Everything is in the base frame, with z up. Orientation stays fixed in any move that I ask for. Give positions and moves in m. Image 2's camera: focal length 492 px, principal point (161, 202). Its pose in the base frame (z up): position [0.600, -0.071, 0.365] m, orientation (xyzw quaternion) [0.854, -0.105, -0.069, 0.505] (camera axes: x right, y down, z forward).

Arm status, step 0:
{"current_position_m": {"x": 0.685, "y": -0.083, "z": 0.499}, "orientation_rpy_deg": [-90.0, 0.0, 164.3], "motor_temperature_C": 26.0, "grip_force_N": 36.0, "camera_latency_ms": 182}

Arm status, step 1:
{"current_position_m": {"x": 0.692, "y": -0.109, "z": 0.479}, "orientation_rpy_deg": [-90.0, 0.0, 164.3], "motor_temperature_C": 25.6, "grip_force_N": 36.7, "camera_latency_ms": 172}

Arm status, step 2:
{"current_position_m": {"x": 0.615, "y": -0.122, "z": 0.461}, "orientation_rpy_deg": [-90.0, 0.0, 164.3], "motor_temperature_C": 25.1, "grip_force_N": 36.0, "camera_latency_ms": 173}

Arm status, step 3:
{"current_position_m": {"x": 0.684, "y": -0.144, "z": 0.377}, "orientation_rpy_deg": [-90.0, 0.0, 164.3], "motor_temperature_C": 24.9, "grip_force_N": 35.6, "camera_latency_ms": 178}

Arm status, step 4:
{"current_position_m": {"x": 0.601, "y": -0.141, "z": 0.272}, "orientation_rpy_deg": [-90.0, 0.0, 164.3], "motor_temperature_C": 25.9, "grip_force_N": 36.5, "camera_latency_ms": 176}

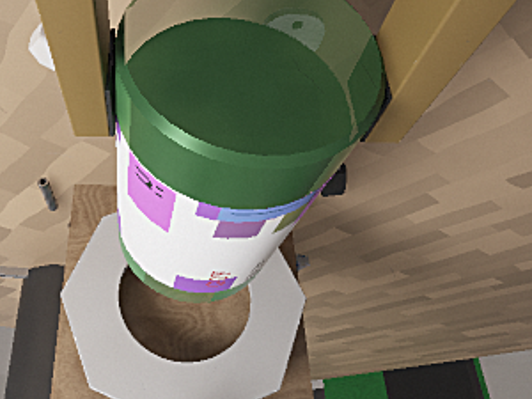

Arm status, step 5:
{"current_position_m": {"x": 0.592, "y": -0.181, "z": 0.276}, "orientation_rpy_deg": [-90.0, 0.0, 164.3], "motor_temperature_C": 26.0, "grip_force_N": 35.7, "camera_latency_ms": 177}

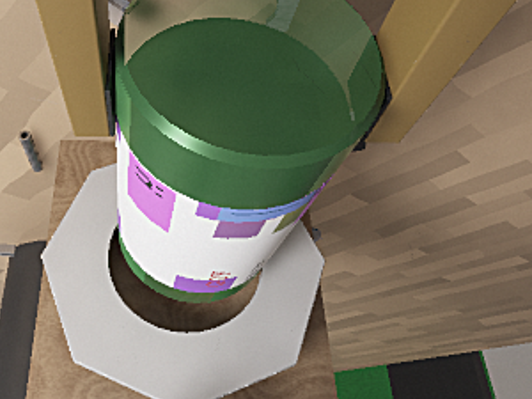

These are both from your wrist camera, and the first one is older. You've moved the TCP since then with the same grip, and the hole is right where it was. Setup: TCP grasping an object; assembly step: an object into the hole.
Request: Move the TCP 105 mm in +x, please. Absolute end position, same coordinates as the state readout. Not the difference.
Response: {"x": 0.697, "y": -0.181, "z": 0.276}
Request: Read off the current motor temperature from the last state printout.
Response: 26.0 C
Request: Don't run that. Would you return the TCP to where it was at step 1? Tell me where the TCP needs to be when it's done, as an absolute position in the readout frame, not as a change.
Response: {"x": 0.692, "y": -0.109, "z": 0.479}
